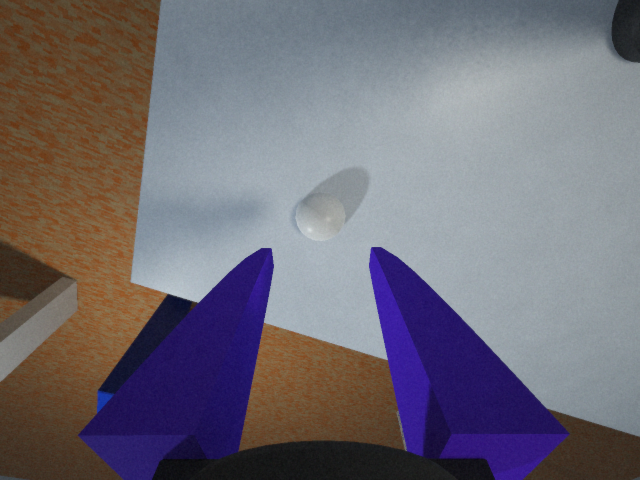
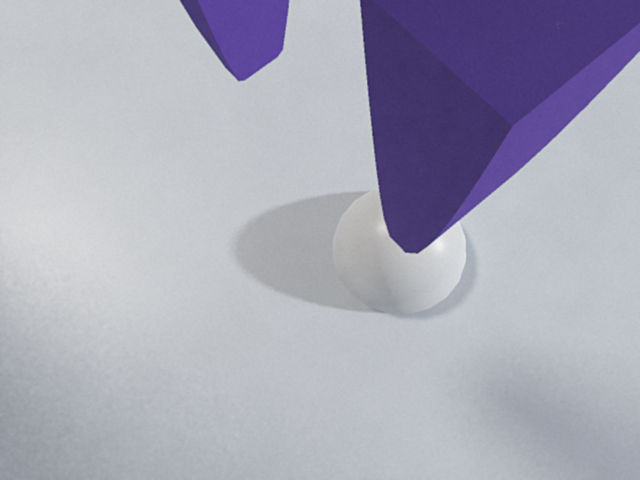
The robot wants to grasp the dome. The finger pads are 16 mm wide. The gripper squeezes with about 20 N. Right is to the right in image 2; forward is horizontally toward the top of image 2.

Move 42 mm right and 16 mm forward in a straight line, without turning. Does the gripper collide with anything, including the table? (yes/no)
no
